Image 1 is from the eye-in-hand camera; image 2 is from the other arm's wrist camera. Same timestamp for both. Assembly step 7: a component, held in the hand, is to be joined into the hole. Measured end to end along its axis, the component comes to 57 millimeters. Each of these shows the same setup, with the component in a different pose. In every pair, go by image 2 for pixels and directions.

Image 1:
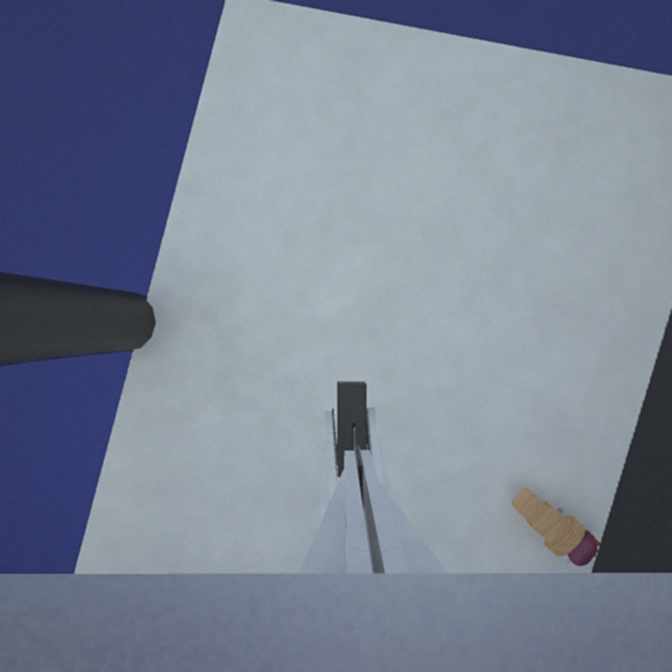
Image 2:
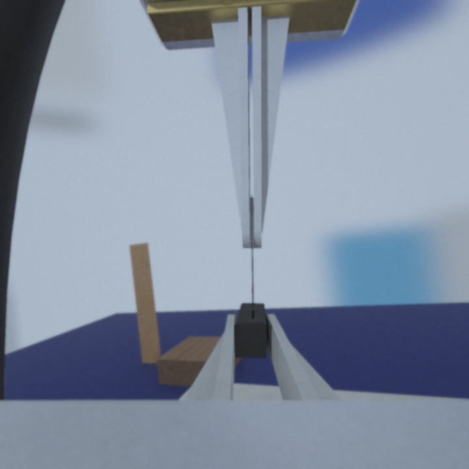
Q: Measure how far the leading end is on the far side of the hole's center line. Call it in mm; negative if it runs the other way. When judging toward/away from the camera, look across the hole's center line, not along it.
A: 0.0
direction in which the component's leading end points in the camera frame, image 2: [0.01, 1.00, -0.03]

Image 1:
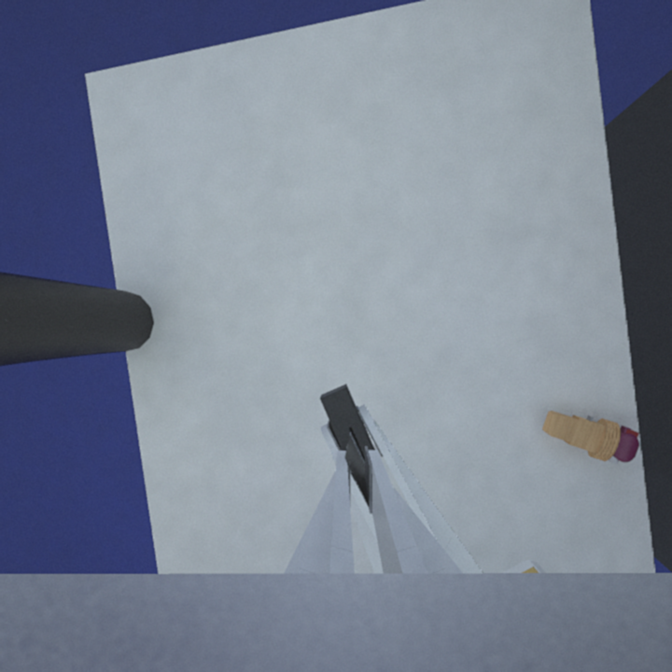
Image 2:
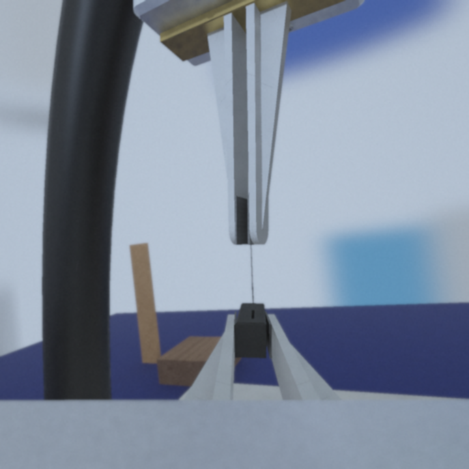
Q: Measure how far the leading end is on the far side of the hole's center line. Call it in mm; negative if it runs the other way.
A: 0.0
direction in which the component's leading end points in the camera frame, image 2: [0.03, 0.99, -0.10]

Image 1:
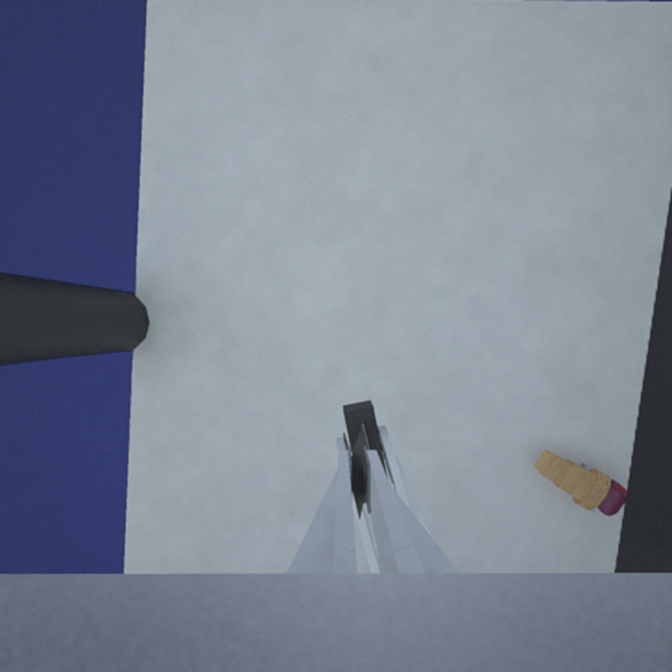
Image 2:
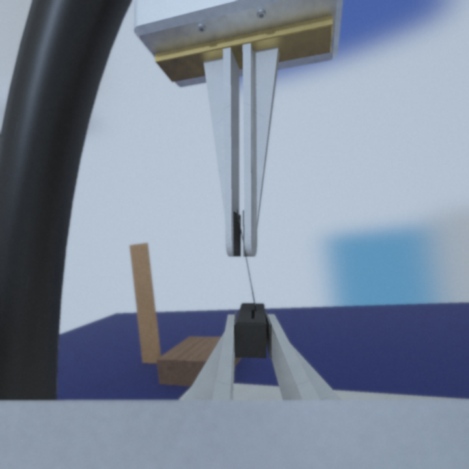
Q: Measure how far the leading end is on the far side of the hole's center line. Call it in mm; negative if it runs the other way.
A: 13.6
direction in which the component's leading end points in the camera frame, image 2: [0.18, 0.98, -0.04]

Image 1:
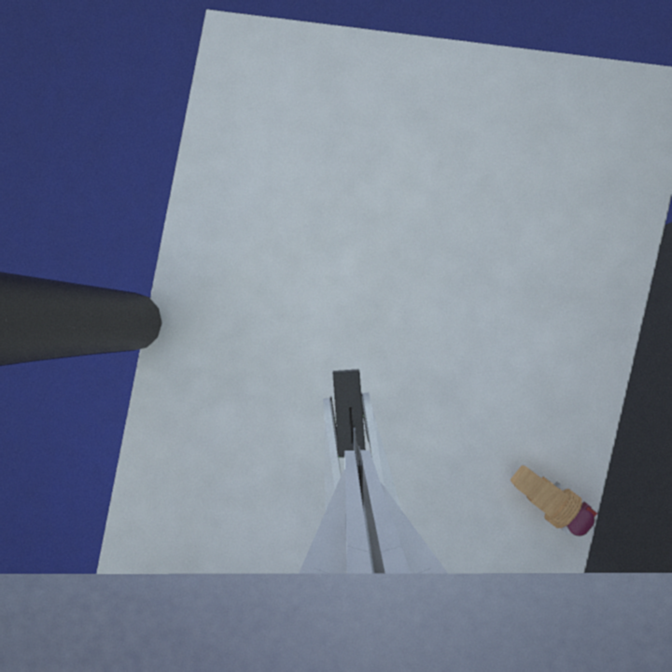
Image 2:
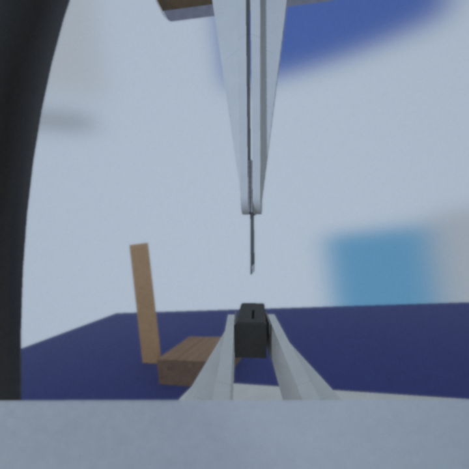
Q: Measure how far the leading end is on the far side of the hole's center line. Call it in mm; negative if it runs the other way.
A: -5.1
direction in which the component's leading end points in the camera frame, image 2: [0.01, 1.00, -0.03]
